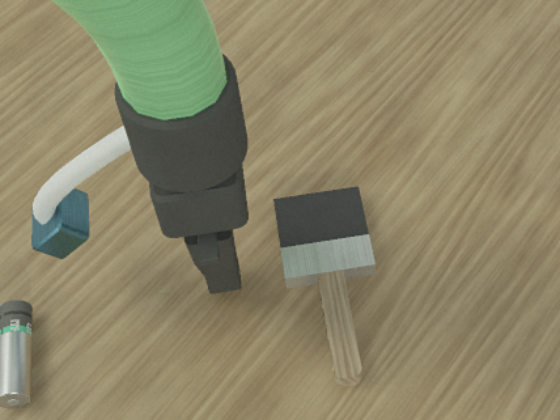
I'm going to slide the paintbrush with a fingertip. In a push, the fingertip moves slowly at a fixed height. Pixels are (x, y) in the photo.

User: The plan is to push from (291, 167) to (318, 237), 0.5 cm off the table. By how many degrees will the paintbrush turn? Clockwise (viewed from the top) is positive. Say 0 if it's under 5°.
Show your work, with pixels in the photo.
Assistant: In the photo, it goes mostly down.
The center of mass is at (328, 263).
The push's line passes through the center of mass.
Pushing down, through the center of mass, slides it with almost no turn.
Answer: 0
